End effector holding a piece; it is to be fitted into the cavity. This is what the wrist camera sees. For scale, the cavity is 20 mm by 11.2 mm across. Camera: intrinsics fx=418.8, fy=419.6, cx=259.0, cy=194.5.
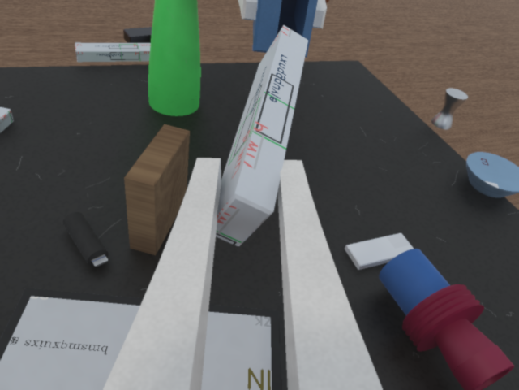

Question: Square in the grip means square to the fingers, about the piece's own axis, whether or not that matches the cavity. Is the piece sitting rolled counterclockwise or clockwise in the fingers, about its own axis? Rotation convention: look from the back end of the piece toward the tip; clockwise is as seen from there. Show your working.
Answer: Across its tip, its midline runs from [272, 45] to [293, 58]
Square in the fingers, that would run from [271, 50] to [294, 53]
So it's rolled about 26° clockwise
=> clockwise

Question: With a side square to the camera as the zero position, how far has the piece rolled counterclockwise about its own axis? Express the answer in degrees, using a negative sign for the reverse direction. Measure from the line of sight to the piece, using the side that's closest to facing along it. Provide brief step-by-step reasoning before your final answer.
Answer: Across its tip, its midline runs from [272, 45] to [293, 58]
Square to the camera, that would run from [271, 48] to [294, 55]
So it's rolled about 17° clockwise
=> -17

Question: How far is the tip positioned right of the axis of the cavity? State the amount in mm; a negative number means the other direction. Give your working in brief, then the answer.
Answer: Tip at [283, 51], cavity at [291, 22]
Gap along the axis ≈ 28.7 mm
Pushed straight in, it lands at [279, 27]
Its miss has a component of 12.7 px left
Scale that way ≈ 2.34 px/mm
Offset = 12.7 / 2.34 = 5.4 mm
=> -5.4

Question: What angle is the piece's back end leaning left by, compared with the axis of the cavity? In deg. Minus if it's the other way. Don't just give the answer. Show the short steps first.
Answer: Tip at [283, 51]
50 mm back along its center line: [259, 138]
If it were straight, that would be at [291, 117]
The difference has a component of 36.2 px left
At about 3.39 px/mm, that's 36.2 / 3.39 = 10.7 mm
Its back end leans asin(10.7 / 50) = 12° that way, so its tip points right
=> 12

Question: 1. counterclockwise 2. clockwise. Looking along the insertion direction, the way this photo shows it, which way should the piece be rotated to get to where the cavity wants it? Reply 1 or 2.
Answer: 1

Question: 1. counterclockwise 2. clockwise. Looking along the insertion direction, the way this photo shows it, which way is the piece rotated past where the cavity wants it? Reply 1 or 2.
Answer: 2

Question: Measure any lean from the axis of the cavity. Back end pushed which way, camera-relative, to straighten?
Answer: Toward the camera.

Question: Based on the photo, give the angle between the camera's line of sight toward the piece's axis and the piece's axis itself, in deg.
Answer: 31

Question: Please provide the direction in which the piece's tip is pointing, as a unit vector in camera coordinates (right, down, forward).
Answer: [0.18, -0.74, 0.64]
